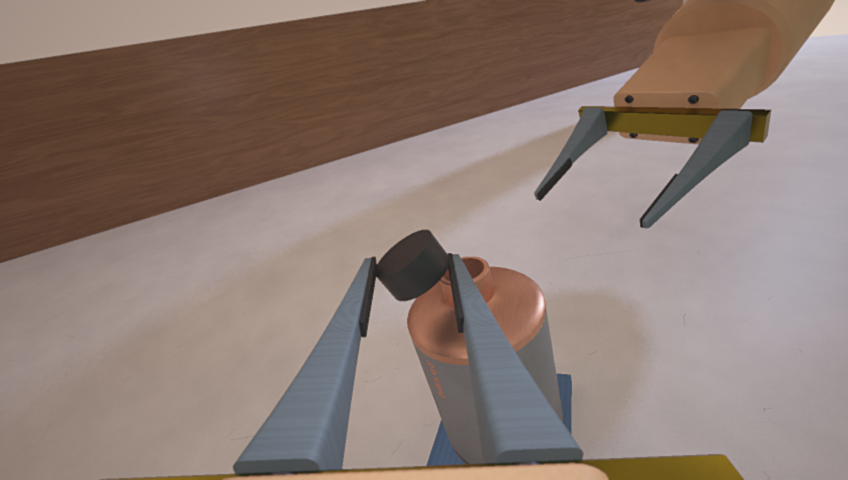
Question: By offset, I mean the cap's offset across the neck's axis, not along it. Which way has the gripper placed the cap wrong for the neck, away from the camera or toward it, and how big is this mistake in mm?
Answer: Toward the camera, 3.3 mm.
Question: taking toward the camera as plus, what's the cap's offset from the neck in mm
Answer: +3.3 mm
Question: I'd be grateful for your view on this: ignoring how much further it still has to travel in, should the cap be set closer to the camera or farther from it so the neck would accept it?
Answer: farther
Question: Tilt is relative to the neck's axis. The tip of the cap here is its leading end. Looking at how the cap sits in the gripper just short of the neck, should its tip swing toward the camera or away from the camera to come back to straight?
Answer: Its tip should swing 4° away from the camera.
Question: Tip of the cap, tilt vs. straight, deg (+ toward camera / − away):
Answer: 4°
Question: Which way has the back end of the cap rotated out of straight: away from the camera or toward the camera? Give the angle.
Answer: Away from the camera, 4°
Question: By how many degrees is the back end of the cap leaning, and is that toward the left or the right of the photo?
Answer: 19°, toward the left.
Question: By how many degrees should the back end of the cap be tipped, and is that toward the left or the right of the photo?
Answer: 19°, toward the right.
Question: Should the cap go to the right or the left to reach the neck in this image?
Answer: The right
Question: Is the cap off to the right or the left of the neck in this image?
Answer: The left
